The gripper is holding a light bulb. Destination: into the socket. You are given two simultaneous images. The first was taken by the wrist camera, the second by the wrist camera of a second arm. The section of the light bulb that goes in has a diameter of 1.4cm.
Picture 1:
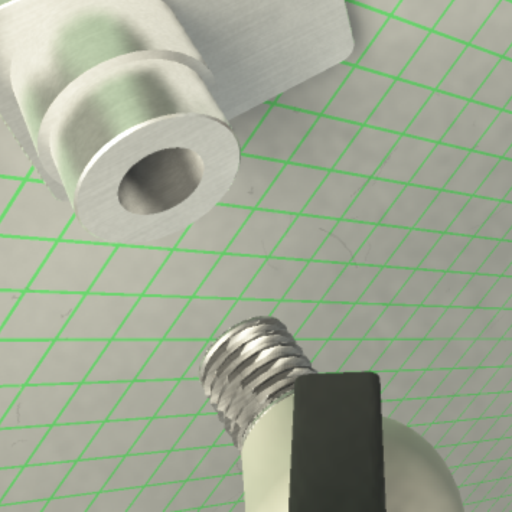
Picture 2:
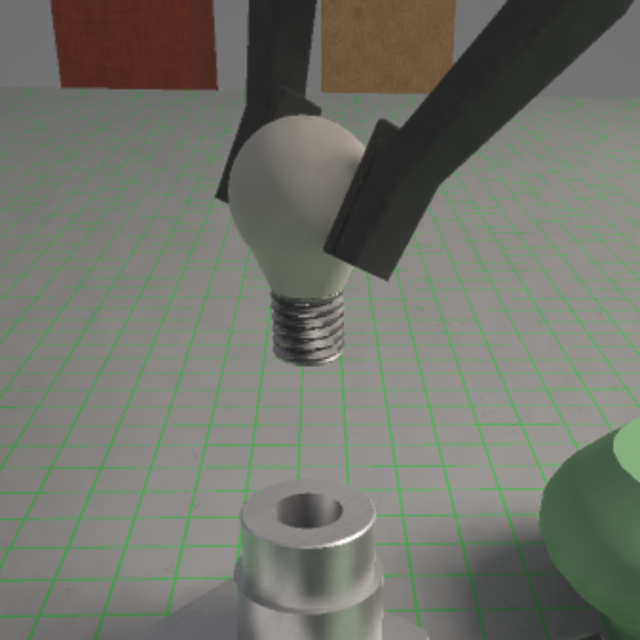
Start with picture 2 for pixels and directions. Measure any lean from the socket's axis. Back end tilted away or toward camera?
toward

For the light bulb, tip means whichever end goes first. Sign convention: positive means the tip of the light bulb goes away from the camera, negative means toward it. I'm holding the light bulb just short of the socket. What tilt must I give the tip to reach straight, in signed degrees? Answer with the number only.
-6

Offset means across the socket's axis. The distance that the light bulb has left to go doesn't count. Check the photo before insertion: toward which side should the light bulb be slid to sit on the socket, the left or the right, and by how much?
The left, 0.7 mm

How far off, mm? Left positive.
-0.7 mm

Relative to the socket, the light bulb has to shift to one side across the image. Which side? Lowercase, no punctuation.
left
